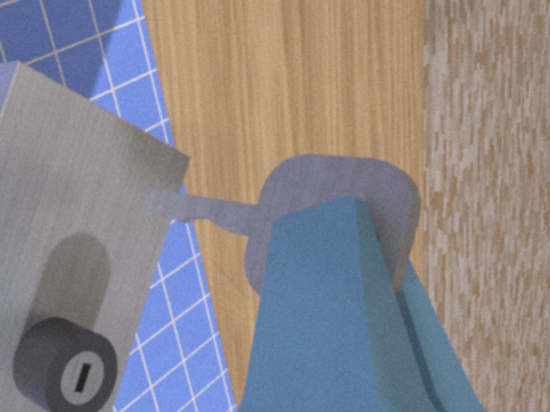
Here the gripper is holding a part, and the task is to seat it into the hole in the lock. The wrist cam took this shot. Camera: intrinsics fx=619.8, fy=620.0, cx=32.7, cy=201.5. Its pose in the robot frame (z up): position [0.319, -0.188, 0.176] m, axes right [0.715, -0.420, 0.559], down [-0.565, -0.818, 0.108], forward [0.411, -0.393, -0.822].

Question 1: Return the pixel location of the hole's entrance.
(82, 377)

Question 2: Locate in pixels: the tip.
(146, 201)

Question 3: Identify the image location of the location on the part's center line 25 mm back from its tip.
(232, 217)

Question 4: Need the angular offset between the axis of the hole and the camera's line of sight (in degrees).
44

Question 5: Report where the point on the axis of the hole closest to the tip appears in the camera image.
(86, 379)

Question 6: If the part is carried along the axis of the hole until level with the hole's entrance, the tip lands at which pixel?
(143, 201)

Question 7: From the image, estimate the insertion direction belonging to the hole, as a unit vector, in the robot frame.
[0.00, 0.00, -1.00]

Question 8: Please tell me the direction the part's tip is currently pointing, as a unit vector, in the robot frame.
[0.04, -0.01, -1.00]

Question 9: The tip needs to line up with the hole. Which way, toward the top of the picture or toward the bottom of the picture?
Down

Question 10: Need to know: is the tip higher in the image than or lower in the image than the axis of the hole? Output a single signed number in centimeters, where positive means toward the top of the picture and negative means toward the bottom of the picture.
4.29

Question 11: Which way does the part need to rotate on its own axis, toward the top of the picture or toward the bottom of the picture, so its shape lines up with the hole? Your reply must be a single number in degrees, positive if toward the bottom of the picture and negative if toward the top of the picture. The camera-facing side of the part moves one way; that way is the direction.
-5

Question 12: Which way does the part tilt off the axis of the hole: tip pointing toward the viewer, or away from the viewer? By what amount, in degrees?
2° away

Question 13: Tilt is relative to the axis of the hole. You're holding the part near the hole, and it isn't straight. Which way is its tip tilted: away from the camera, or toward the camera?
away

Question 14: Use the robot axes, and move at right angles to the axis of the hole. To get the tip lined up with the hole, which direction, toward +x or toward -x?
-x

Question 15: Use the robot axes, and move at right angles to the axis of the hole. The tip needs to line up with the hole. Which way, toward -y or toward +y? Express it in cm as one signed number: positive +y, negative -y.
-2.49

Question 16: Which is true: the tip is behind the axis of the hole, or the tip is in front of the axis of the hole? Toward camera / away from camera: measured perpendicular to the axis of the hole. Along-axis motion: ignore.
Behind

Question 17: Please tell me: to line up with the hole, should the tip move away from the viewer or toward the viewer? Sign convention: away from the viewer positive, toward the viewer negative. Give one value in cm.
-0.13
